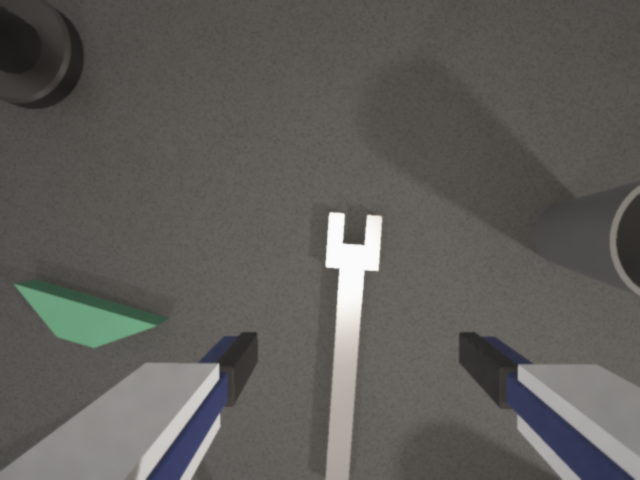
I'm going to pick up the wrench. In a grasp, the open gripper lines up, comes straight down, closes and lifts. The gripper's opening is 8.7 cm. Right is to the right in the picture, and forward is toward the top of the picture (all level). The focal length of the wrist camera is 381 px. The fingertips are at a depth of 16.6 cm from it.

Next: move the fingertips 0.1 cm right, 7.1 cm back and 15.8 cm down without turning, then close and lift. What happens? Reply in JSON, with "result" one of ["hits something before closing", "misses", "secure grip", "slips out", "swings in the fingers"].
{"result": "secure grip"}

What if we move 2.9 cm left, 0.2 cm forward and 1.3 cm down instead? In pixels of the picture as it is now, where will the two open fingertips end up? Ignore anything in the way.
(202, 333) and (386, 333)

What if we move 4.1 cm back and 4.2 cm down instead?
(273, 395) and (432, 396)

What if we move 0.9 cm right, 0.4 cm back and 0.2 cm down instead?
(280, 355) and (478, 355)

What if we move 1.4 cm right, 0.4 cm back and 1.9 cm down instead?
(293, 343) and (474, 343)
